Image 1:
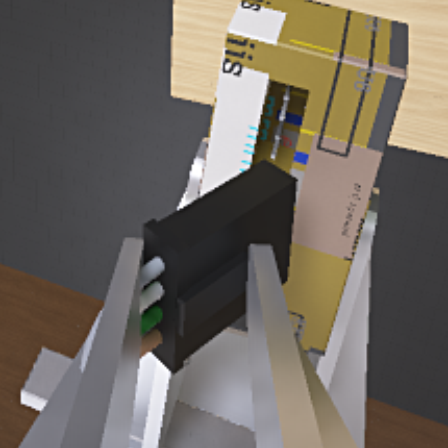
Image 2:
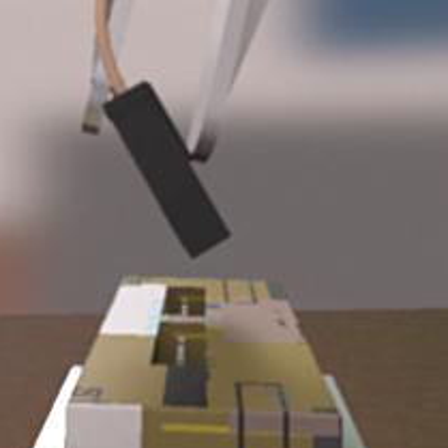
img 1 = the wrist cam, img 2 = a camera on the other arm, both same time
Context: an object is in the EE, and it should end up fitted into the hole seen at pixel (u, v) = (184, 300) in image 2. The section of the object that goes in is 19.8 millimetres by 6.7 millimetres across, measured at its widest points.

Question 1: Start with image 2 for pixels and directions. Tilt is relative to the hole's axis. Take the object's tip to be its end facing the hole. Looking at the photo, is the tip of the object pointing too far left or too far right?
It's pointing too far right.
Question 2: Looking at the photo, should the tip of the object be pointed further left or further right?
It should be pointed further left.
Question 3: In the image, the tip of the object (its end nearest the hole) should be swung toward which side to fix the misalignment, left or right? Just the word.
left
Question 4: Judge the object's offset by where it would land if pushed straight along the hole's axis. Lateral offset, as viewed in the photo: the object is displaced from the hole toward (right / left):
Right
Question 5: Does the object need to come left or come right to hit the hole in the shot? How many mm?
Left, 3.1 mm
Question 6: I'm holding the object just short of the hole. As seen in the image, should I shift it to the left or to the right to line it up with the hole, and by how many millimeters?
To the left, 3.1 mm
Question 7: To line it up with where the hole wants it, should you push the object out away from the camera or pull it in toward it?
Push out
